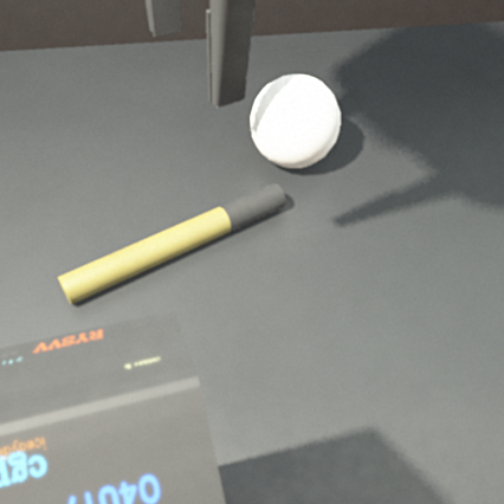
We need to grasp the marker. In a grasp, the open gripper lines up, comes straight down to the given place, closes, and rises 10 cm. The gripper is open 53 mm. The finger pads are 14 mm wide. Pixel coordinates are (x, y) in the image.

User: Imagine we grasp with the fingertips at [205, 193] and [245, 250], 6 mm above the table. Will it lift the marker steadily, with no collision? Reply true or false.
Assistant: true
